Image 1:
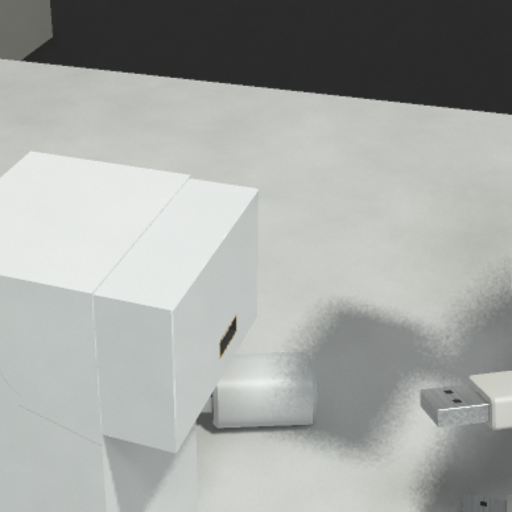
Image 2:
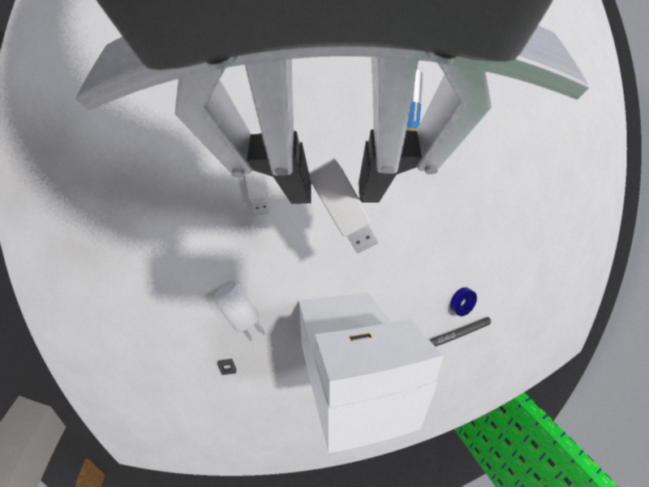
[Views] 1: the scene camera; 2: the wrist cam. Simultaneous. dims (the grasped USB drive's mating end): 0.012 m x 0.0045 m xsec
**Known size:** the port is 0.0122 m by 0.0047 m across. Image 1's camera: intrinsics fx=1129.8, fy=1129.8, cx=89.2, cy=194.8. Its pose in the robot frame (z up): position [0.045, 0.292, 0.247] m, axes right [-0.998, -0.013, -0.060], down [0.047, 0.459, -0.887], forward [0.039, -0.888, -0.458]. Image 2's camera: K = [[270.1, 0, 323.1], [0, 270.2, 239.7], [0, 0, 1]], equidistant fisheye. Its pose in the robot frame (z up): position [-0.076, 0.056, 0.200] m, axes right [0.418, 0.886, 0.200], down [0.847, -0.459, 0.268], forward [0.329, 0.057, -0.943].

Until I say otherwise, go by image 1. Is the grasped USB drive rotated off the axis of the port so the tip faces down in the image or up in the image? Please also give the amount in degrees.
18 deg down

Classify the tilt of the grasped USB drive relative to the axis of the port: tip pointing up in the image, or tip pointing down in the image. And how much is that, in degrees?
18 deg down

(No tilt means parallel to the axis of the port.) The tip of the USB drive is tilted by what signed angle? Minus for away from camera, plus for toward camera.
+24°

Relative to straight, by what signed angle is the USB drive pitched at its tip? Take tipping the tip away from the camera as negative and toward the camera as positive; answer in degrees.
+24°

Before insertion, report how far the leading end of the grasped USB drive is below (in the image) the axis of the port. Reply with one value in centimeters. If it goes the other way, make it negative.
0.68

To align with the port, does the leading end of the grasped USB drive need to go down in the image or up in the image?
Up

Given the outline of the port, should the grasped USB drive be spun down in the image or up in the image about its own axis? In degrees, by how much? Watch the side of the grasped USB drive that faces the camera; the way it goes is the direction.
14 deg down
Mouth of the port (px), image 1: [228, 336]
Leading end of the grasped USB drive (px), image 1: [428, 408]
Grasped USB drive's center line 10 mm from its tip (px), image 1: [471, 403]
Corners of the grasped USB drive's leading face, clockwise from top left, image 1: [419, 389], [437, 409], [438, 428], [420, 406]
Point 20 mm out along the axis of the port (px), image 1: [306, 352]
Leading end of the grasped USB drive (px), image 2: [367, 247]
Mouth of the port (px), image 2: [360, 337]
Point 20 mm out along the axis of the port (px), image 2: [362, 306]
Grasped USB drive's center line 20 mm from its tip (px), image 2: [348, 213]
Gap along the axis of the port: 4.99 cm
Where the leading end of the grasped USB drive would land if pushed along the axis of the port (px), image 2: [362, 330]
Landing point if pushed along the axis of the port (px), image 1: [223, 363]

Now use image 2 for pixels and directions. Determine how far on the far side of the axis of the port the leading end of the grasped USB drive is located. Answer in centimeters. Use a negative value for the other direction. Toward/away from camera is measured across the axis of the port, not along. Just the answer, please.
0.68

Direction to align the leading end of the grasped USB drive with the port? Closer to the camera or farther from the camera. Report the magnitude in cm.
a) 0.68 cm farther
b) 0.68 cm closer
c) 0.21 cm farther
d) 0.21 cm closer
b
